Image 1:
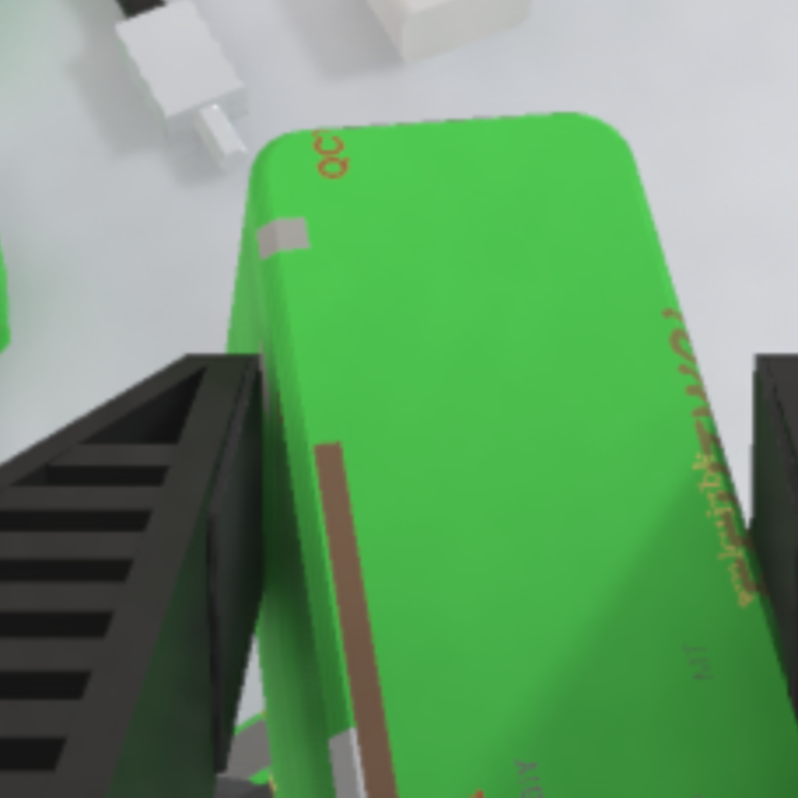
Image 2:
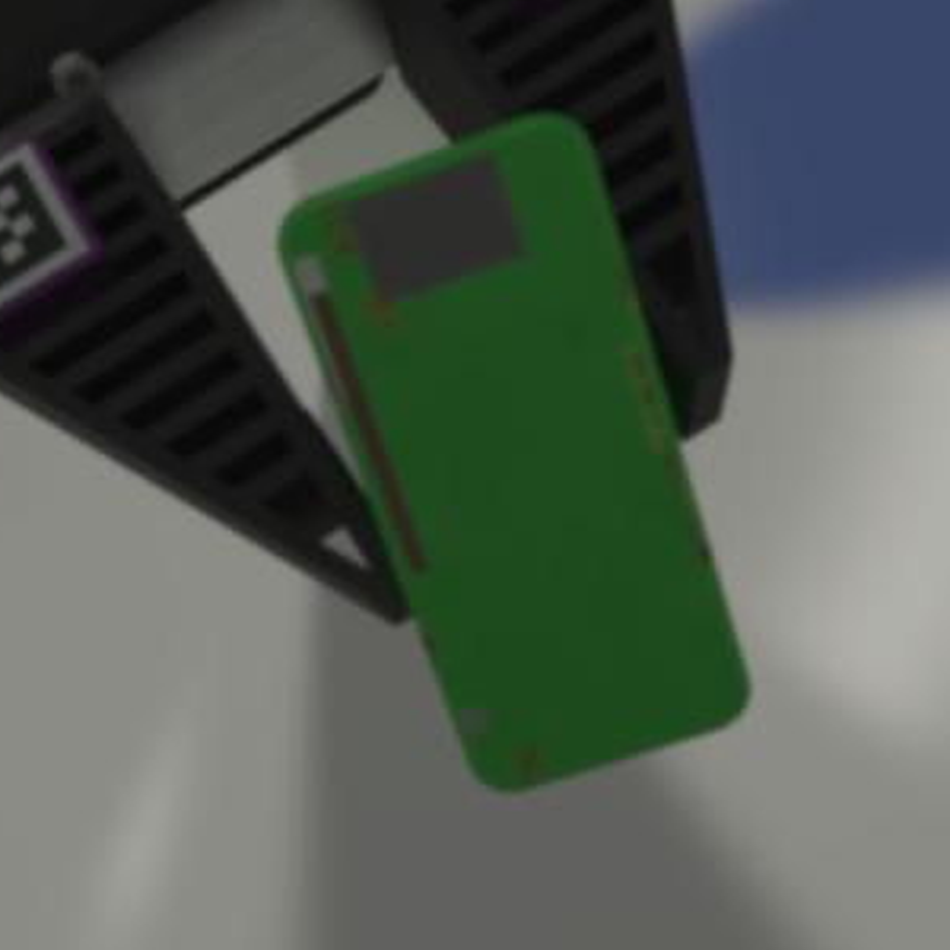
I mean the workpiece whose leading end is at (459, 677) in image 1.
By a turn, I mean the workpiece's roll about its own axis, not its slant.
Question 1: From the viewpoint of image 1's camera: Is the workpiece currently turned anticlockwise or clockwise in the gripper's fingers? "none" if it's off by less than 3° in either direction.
Anticlockwise
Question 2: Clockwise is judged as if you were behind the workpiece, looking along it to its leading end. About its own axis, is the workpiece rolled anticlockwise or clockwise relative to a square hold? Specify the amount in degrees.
Anticlockwise, 12.1°
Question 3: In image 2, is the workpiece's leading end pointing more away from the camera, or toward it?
Toward
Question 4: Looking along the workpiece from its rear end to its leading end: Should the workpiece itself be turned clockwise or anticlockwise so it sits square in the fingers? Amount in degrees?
Clockwise, 12.1°
